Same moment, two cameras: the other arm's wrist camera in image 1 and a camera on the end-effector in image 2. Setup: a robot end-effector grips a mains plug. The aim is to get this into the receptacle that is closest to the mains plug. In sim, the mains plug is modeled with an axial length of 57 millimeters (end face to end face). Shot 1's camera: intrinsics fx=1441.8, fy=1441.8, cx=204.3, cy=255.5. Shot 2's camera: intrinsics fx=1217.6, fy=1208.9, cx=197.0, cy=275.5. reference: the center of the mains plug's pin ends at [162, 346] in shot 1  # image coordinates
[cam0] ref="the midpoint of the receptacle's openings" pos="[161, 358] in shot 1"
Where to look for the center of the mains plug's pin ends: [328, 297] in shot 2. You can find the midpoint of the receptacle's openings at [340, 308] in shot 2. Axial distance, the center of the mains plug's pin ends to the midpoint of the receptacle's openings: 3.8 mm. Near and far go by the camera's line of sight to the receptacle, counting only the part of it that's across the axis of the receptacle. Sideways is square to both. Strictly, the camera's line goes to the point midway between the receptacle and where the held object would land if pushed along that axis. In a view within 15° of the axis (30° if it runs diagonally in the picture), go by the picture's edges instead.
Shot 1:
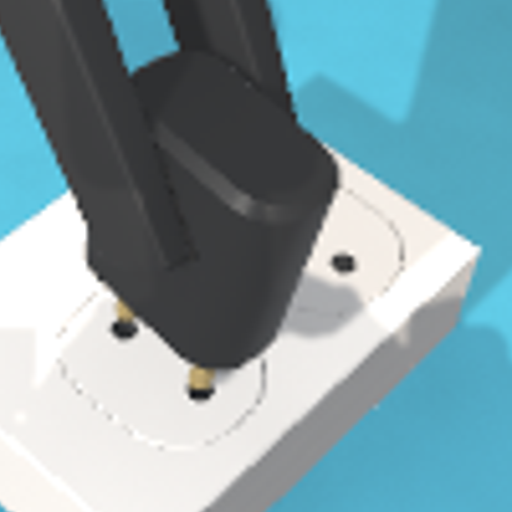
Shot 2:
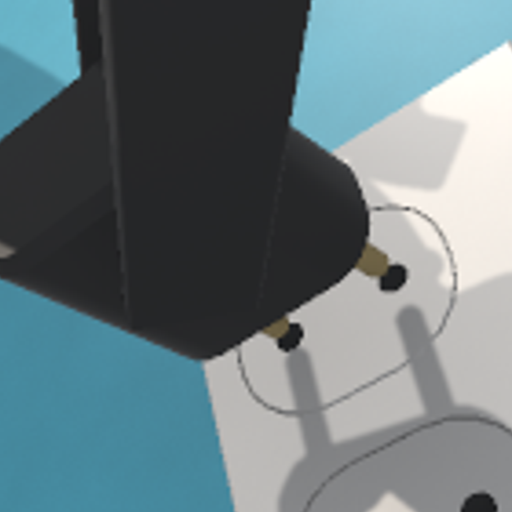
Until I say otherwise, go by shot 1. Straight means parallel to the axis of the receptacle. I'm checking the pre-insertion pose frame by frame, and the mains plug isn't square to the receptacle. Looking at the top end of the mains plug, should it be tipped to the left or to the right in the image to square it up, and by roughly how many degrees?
To the left, about 9°
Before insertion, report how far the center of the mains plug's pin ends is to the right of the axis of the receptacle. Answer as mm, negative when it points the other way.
0.0
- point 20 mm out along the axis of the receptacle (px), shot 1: [166, 291]
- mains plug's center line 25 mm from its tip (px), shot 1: [190, 259]
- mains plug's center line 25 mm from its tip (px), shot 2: [227, 241]
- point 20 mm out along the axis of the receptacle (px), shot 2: [270, 247]
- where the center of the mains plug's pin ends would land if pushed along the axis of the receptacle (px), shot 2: [340, 307]
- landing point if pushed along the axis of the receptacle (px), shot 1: [161, 358]
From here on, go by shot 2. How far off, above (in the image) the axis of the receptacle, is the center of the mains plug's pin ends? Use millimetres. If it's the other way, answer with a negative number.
0.0
